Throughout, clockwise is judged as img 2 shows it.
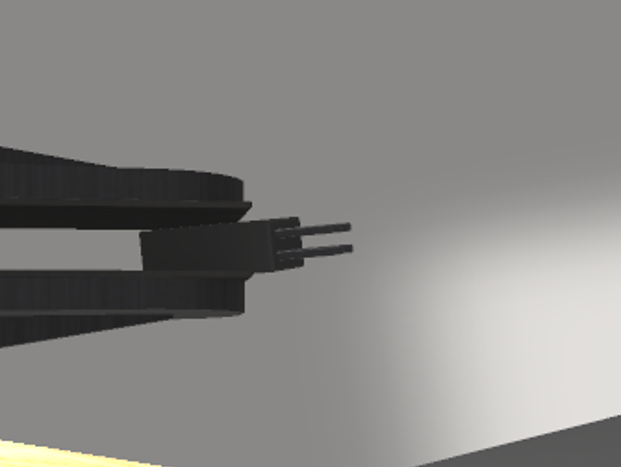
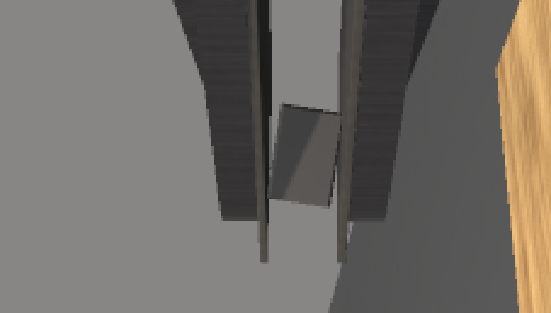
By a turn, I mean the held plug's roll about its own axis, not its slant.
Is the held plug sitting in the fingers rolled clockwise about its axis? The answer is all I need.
Yes
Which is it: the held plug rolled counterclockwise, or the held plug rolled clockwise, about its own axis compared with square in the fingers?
Clockwise
